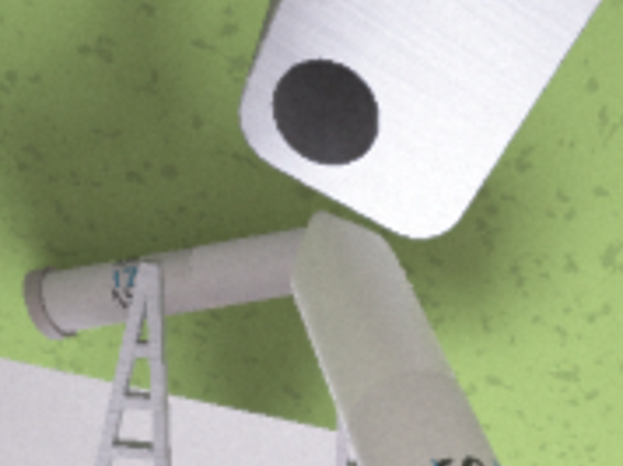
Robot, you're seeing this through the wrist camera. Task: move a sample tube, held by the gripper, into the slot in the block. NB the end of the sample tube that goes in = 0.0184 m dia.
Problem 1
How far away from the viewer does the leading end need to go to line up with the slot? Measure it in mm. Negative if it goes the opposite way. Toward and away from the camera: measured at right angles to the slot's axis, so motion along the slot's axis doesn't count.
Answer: -0.1

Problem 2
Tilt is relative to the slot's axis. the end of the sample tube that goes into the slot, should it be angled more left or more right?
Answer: right

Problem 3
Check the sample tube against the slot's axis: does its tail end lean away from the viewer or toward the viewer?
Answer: toward
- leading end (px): (321, 223)
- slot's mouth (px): (326, 115)
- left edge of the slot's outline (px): (272, 98)
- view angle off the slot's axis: 28 deg
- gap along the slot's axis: 36.9 mm
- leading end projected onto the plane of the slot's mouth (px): (339, 119)
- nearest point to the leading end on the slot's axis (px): (306, 219)
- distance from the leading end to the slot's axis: 2.7 mm
